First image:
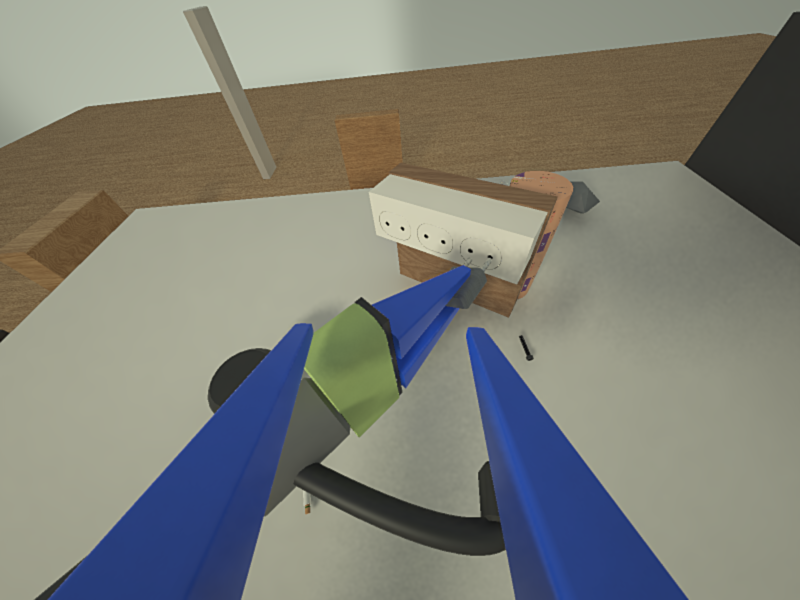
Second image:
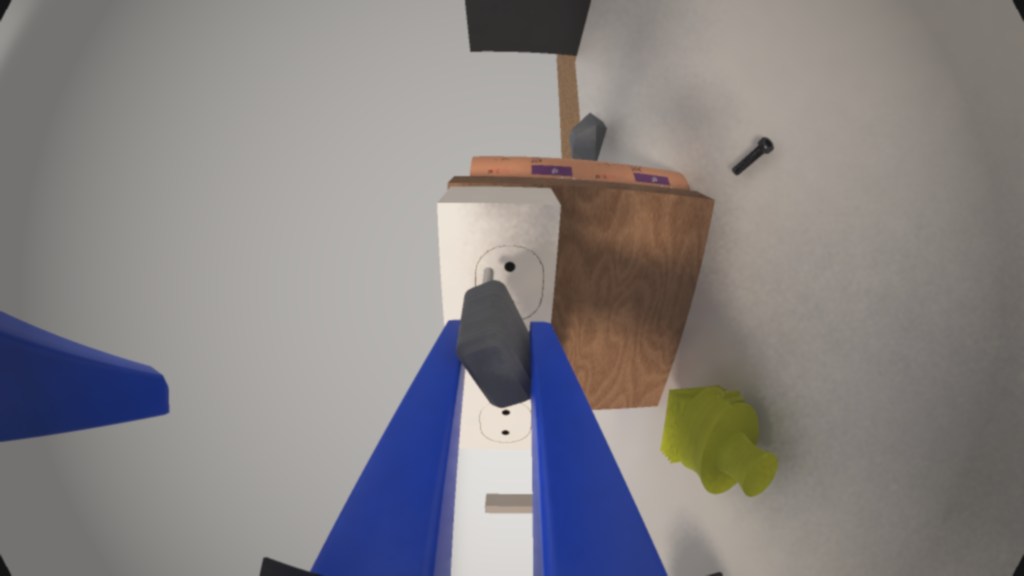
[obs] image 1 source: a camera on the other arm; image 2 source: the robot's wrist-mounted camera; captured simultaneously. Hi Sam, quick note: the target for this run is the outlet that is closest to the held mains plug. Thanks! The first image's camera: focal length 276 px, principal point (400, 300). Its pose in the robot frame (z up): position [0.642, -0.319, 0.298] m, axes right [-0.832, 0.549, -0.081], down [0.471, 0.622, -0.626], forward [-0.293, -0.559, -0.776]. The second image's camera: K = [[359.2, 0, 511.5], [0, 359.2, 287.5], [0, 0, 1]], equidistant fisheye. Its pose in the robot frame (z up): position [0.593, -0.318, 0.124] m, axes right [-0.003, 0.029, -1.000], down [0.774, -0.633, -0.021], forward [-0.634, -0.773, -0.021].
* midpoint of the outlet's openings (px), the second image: (509, 285)
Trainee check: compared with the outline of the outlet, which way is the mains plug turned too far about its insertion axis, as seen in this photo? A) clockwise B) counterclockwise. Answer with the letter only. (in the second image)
B
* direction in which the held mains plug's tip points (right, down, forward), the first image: [0.58, -0.67, 0.45]
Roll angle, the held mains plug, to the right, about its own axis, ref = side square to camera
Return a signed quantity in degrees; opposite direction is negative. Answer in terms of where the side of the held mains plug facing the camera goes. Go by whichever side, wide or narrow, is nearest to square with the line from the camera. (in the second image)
-24
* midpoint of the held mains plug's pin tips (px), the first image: (479, 259)
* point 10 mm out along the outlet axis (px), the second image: (509, 295)
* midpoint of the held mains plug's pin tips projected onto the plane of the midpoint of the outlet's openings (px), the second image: (498, 277)
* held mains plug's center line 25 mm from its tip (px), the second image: (497, 323)
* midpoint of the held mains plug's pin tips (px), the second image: (497, 289)
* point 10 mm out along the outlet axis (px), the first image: (475, 260)
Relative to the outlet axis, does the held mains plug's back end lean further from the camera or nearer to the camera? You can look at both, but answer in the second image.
further
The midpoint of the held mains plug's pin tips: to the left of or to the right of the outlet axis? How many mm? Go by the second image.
left, 5 mm
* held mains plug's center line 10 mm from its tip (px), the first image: (474, 266)
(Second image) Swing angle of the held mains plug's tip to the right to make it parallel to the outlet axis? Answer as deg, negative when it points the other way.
1
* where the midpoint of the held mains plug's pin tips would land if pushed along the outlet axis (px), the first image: (485, 251)
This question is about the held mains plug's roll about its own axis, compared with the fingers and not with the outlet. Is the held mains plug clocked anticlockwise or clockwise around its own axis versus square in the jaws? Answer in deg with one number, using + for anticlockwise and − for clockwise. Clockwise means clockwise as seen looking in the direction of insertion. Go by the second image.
25
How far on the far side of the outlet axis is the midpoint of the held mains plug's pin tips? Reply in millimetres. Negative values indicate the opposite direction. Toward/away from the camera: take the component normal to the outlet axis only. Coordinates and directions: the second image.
-4
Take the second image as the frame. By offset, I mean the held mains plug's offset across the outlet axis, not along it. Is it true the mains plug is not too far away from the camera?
Yes
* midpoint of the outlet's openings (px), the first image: (480, 254)
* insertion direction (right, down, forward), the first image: [0.54, -0.68, 0.49]
